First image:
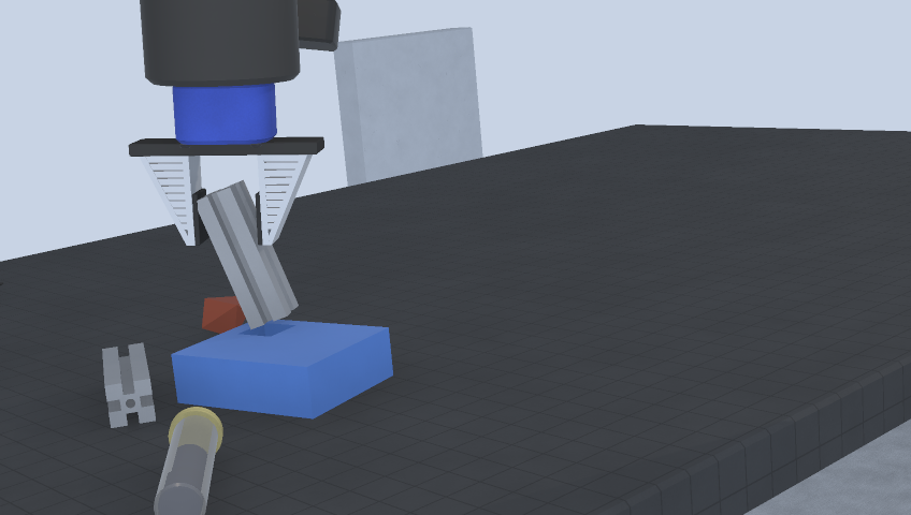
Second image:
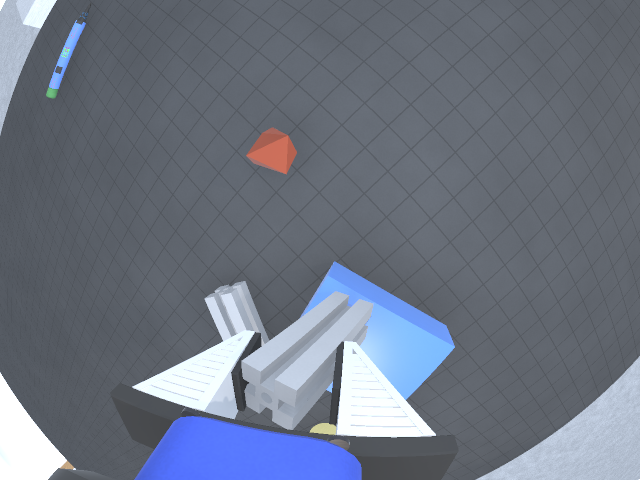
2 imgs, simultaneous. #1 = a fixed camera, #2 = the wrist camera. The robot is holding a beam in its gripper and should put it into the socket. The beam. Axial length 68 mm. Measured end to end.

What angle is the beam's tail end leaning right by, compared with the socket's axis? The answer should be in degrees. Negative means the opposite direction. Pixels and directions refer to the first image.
-17
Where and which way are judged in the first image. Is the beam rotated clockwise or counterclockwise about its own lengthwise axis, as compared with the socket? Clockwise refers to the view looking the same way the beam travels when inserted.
Counterclockwise
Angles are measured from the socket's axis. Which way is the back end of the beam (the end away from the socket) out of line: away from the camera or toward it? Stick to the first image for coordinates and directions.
Away from the camera
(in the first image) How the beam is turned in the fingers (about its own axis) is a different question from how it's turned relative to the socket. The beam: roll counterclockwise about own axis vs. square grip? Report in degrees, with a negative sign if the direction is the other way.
-6
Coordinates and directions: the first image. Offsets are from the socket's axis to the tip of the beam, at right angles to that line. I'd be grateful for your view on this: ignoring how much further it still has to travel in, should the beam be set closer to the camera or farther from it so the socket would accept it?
closer
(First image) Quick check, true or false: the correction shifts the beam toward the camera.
True
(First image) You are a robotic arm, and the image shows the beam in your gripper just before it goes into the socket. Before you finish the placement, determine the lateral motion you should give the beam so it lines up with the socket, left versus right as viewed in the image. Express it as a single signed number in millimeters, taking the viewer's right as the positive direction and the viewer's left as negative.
-4.6 mm
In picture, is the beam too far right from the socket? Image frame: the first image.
Yes
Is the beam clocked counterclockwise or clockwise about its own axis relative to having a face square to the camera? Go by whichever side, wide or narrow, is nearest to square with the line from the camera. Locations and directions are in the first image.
Clockwise
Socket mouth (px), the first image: (267, 329)
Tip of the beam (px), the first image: (275, 317)
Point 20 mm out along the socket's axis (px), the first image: (262, 290)
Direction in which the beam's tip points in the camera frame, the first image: [0.38, 0.91, 0.16]
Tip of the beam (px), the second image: (350, 315)
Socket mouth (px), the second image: (344, 321)
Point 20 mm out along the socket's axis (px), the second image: (339, 342)
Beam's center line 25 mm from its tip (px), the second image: (328, 338)
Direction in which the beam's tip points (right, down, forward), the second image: [0.46, -0.18, 0.87]
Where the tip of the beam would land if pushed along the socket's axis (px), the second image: (351, 311)
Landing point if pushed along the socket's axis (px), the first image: (276, 325)
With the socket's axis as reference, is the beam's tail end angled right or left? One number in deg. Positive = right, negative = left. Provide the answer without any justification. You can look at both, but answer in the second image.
-17
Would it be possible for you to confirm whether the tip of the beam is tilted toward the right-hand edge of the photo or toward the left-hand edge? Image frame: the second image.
It is tilted toward the right-hand edge.
